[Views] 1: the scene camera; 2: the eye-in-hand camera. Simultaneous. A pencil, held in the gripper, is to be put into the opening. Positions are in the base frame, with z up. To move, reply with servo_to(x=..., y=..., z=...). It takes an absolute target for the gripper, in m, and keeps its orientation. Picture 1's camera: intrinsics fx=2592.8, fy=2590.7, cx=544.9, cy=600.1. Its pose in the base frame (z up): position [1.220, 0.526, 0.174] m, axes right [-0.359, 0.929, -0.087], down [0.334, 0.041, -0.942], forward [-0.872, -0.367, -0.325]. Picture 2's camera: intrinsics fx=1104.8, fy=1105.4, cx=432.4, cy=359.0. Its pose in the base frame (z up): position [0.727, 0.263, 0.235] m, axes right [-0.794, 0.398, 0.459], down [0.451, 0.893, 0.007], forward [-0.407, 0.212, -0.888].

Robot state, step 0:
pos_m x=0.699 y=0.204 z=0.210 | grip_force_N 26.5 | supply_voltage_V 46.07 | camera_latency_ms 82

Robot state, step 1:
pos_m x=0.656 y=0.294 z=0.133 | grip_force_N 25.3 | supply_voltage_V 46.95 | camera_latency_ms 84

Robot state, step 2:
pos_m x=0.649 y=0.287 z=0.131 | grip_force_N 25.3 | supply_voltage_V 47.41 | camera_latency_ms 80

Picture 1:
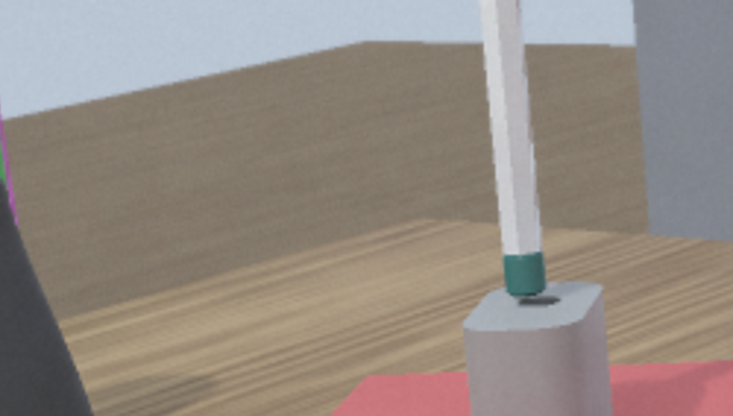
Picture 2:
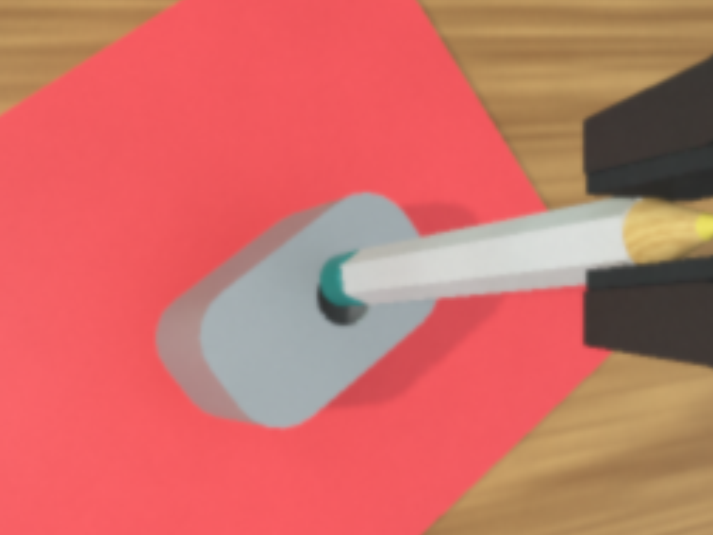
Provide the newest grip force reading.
25.3 N
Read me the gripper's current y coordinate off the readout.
0.287 m
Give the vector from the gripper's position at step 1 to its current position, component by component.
x=-0.007 y=-0.007 z=-0.002
